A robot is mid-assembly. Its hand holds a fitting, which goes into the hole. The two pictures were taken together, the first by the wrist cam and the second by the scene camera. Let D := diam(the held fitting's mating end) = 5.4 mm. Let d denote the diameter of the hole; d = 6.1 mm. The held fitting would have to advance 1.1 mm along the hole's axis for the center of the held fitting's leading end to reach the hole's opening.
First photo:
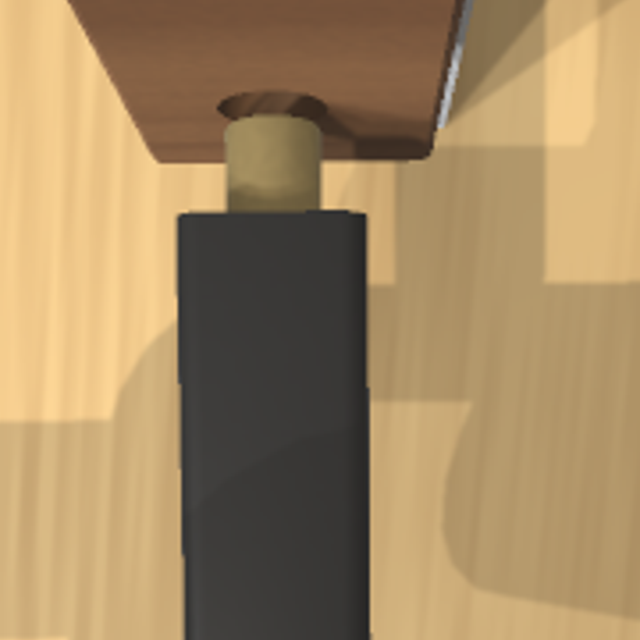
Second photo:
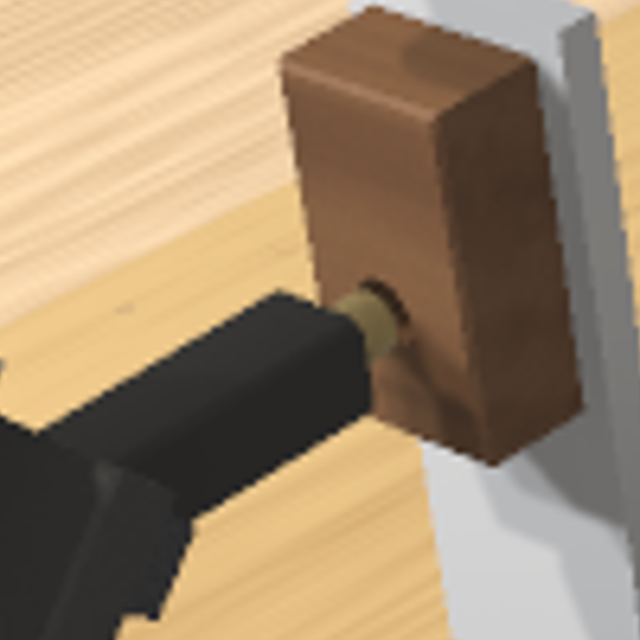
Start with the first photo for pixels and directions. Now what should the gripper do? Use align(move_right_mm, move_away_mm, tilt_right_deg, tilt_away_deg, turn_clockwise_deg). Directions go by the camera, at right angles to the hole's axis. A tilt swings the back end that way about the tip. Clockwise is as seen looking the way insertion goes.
align(0.0, 0.0, 0, 0, 0)
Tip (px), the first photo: [273, 129]
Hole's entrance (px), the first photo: [272, 109]
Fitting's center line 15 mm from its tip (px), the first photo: [276, 404]
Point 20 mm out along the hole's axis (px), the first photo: [277, 474]
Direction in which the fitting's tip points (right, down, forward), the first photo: [-0.01, -1.00, -0.09]
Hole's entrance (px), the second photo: [384, 314]
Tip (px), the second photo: [374, 320]
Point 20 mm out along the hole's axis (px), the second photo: [194, 429]
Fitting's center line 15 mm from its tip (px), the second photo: [232, 406]
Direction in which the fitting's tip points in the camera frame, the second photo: [0.74, -0.47, 0.49]
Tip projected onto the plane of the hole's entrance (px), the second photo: [384, 314]
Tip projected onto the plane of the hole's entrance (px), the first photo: [272, 109]
